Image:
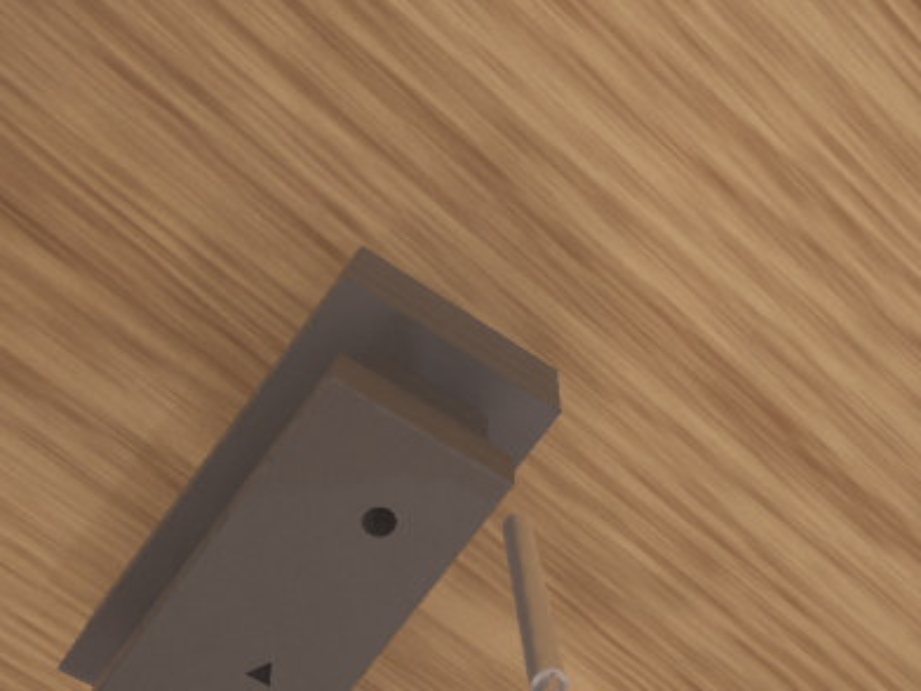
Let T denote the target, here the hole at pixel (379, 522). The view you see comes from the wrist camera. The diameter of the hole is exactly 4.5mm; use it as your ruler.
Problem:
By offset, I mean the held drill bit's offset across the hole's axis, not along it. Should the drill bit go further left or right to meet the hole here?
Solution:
left
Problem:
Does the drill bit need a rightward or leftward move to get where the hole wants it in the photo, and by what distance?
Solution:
Leftward, 17 mm
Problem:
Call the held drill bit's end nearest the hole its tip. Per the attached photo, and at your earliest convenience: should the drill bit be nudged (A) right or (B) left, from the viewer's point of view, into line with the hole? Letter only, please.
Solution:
B
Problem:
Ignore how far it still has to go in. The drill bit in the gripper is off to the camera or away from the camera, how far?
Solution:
To the camera, 5 mm.
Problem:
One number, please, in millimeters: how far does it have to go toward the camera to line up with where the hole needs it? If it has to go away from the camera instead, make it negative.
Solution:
-5 mm
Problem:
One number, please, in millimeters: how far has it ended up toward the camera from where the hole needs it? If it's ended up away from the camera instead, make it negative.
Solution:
+5 mm
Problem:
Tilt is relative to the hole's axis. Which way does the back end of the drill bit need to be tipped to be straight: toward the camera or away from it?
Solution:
The back end needs to be tipped away from the camera.
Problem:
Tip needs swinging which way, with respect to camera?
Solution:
Toward the camera.
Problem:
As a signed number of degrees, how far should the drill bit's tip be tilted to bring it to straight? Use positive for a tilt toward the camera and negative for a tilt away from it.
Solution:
+9°
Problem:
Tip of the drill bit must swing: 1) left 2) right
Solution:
2
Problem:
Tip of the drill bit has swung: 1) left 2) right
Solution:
1
